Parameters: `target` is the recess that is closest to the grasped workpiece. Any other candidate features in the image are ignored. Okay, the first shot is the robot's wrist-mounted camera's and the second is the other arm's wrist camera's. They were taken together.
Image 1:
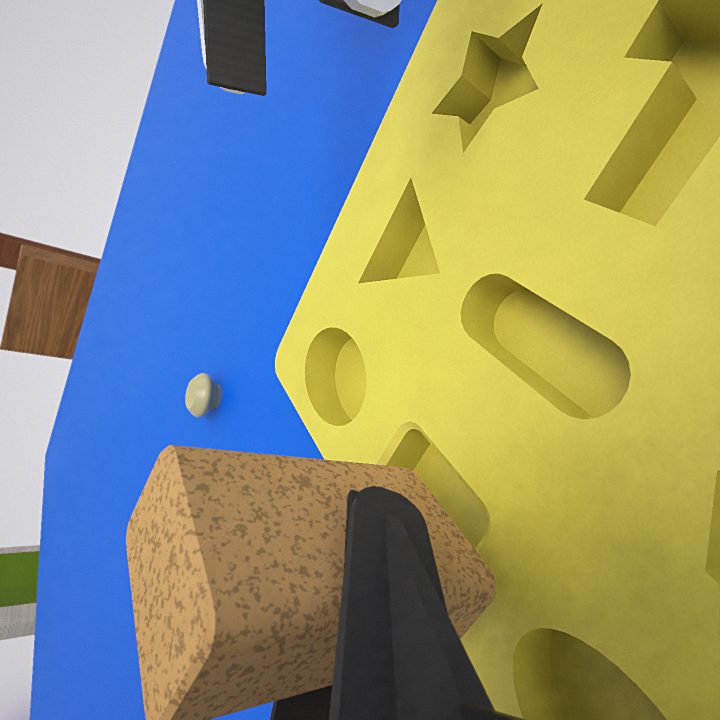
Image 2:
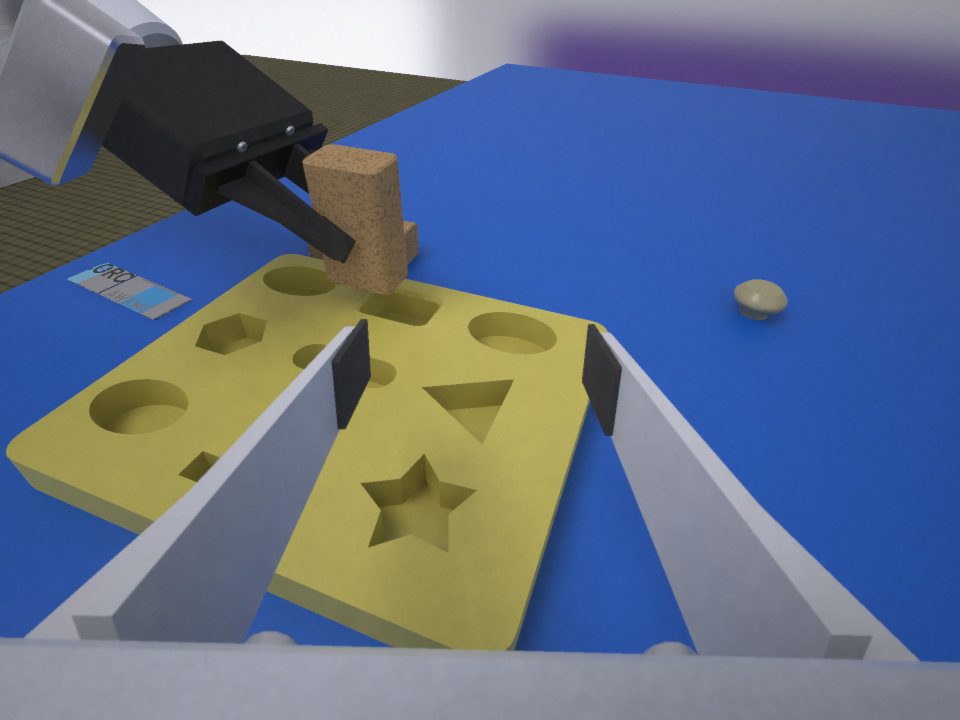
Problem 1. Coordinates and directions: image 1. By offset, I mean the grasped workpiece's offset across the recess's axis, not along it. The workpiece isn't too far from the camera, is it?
No, it isn't.

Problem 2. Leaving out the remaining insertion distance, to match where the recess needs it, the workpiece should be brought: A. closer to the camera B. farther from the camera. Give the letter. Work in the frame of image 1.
B

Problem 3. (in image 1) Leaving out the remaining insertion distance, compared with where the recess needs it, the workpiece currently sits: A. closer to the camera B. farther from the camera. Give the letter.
A

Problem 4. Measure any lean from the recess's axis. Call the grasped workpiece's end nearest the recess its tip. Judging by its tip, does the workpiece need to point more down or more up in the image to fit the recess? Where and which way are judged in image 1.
up

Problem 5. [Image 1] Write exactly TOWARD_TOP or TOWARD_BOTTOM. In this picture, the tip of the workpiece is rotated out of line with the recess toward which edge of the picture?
TOWARD_BOTTOM

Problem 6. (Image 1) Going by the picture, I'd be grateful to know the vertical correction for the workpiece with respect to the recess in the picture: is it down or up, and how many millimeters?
Up, 12.7 mm

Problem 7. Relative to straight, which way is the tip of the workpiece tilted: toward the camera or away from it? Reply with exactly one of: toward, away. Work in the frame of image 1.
away

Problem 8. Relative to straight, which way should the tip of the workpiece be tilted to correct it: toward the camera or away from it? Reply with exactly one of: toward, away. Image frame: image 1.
toward
